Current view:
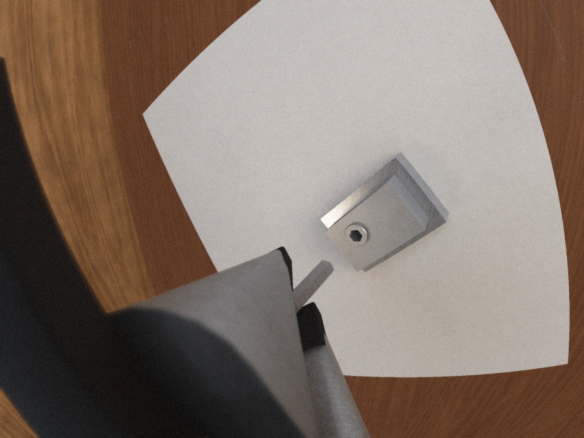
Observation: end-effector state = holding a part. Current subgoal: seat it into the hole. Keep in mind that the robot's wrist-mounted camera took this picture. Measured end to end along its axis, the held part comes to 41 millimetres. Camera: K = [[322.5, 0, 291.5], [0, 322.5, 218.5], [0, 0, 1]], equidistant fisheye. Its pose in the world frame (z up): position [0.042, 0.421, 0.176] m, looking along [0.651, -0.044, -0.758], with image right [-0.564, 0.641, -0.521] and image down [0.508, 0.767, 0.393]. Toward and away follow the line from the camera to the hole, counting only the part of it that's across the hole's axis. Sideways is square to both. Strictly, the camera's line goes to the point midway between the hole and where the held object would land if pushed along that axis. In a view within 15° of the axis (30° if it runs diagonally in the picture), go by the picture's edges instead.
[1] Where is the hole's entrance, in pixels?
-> (355, 235)

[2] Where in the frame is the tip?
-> (326, 267)

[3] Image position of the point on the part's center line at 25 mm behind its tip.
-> (295, 300)

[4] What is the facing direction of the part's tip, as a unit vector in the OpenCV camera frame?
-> [0.53, -0.38, 0.76]

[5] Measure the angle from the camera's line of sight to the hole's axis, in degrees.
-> 35 degrees

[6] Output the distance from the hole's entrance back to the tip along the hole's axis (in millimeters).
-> 45.2 mm

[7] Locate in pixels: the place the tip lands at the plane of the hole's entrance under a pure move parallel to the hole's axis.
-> (363, 223)

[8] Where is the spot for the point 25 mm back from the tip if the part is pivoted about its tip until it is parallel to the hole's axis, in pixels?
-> (296, 301)

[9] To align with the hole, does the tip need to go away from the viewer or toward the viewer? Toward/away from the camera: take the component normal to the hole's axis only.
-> away

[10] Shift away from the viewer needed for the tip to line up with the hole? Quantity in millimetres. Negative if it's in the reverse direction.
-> 9.4

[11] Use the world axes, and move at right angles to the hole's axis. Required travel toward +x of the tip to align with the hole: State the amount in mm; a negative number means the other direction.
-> 9.0

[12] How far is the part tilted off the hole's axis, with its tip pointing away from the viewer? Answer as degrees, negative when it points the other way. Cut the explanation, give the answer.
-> 0

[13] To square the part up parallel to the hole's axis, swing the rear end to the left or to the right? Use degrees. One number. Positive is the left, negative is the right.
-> -1

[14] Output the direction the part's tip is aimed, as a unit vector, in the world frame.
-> [0.00, 0.01, -1.00]

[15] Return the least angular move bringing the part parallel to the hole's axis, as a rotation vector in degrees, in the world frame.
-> [-1, 0, 0]

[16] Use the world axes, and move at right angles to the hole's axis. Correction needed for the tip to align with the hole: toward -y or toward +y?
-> +y

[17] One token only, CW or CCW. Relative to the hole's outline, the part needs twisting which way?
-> CCW
